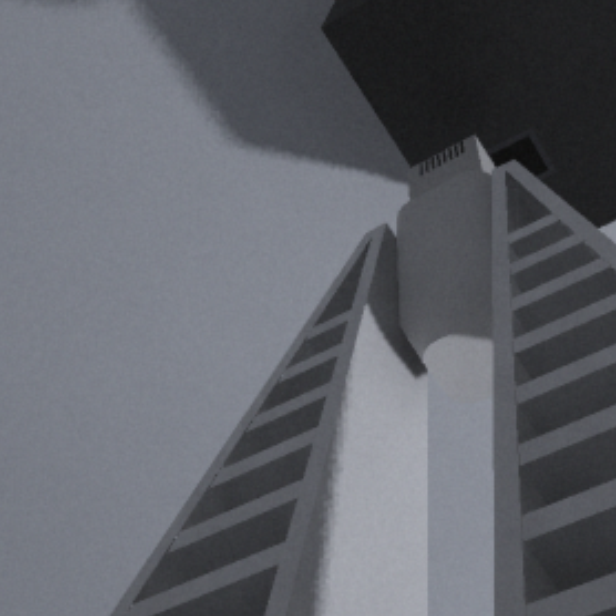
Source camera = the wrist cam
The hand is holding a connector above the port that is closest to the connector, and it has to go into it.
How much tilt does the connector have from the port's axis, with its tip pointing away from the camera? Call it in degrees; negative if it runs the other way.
-4

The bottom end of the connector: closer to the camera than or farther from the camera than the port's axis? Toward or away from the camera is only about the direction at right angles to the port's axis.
closer

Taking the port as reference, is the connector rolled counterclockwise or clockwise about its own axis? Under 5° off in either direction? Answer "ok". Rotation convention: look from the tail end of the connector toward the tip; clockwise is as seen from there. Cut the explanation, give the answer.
ok

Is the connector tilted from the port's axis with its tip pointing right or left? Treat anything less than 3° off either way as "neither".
left

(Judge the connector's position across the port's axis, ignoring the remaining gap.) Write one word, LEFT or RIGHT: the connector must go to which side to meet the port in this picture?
RIGHT

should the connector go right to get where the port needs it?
yes
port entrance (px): (506, 168)
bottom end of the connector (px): (451, 167)
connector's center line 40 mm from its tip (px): (479, 348)
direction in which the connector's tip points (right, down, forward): [-0.05, -0.44, 0.90]
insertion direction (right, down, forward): [0.04, -0.38, 0.92]
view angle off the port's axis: 26°
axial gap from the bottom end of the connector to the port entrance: 12 mm
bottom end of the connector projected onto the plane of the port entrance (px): (452, 135)
